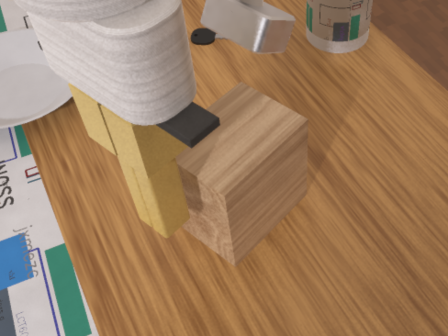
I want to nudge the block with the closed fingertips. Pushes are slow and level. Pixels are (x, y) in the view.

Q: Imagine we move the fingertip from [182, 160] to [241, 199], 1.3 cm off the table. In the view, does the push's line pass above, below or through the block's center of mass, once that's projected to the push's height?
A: Through it

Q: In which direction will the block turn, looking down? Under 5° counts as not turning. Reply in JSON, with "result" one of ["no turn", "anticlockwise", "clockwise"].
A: {"result": "no turn"}
